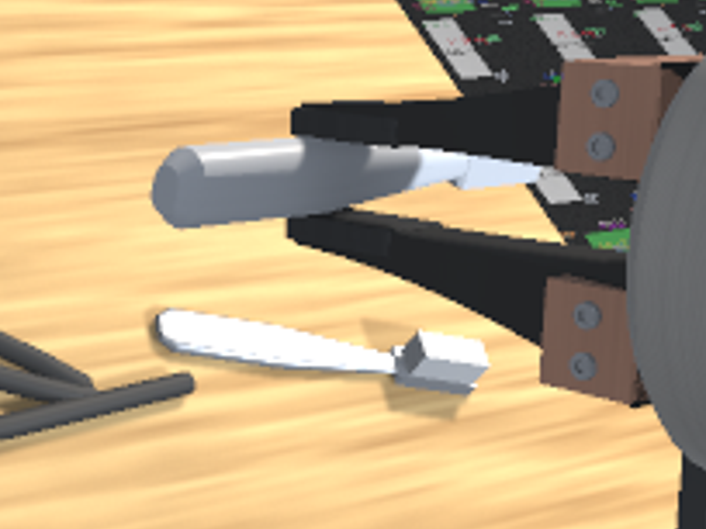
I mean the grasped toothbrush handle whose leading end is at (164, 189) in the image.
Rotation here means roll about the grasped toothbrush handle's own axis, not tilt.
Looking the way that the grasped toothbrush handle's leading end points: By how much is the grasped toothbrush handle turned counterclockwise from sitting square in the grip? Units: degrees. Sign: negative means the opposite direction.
14
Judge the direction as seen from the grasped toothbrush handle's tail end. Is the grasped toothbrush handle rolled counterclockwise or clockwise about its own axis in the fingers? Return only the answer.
Counterclockwise
